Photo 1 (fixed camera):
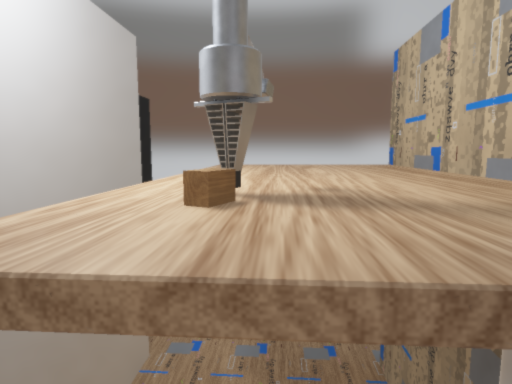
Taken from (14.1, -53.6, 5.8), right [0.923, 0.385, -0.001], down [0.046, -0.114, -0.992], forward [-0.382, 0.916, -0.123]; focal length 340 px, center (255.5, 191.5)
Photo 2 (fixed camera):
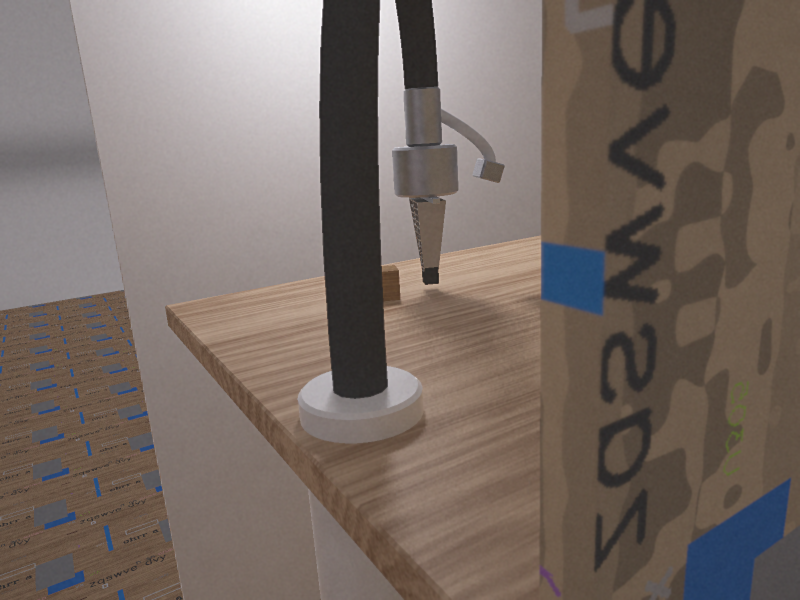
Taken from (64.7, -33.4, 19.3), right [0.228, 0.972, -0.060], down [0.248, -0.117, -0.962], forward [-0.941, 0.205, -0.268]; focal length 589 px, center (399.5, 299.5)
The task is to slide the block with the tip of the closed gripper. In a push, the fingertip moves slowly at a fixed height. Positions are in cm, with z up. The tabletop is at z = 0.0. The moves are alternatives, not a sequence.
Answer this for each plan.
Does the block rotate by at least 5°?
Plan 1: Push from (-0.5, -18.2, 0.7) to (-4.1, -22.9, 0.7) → Yes
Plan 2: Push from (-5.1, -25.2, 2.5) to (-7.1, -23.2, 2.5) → Yes
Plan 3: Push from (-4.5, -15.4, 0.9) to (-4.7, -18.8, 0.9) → No
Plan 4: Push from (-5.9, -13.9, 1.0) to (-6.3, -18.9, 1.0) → Yes
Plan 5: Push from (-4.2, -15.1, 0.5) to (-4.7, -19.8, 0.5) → No
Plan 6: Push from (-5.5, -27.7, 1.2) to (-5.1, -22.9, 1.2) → No
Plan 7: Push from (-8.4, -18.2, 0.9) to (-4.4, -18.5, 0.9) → Yes
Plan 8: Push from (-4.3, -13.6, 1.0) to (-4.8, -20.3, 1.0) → No
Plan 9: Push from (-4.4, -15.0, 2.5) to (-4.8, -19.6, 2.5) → No
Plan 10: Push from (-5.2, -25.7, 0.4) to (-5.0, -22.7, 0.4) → No
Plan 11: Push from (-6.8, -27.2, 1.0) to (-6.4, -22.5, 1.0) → Yes
